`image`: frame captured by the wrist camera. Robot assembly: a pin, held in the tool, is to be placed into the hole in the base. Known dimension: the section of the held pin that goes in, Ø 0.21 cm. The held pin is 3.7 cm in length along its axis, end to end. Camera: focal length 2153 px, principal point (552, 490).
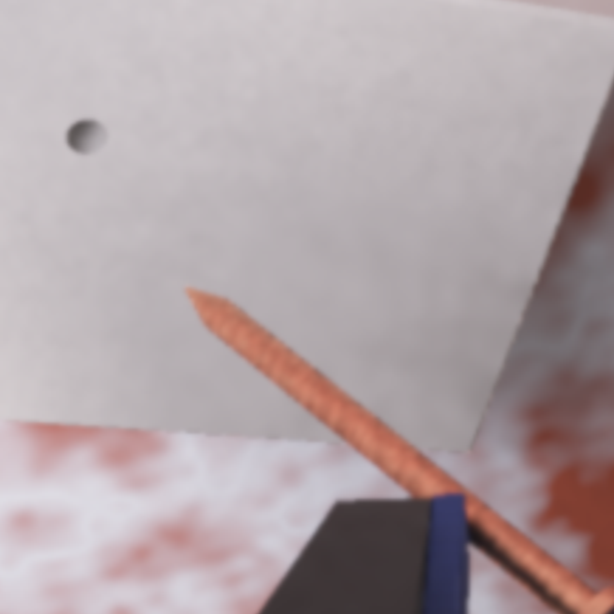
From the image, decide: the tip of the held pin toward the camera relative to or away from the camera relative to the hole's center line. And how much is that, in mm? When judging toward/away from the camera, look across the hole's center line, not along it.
2 mm toward
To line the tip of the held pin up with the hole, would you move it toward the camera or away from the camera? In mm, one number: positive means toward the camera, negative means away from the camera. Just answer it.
-2
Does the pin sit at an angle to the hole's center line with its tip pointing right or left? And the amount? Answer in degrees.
25° left
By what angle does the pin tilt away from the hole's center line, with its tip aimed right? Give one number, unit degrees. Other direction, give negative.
-25
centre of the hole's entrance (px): (86, 137)
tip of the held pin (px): (187, 288)
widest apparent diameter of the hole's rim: 42 px
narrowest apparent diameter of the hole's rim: 35 px
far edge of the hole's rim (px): (91, 154)
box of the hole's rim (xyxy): [65, 119, 107, 154]
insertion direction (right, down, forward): [-0.28, -0.66, 0.70]
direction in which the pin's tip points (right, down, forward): [-0.65, -0.50, 0.57]
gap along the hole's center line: 21 mm
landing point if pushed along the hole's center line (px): (136, 98)
